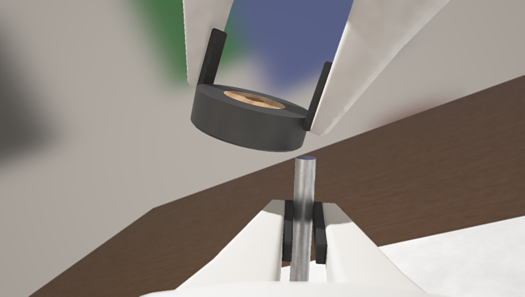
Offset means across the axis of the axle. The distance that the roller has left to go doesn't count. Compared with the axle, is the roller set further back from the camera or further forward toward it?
Further back
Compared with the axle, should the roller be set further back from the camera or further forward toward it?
Further forward
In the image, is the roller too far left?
Yes
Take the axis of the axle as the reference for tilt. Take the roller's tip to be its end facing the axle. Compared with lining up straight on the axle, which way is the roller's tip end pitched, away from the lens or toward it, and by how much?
Away from the lens, 7.2°
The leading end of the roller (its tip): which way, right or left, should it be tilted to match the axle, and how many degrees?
Right, 12.2°
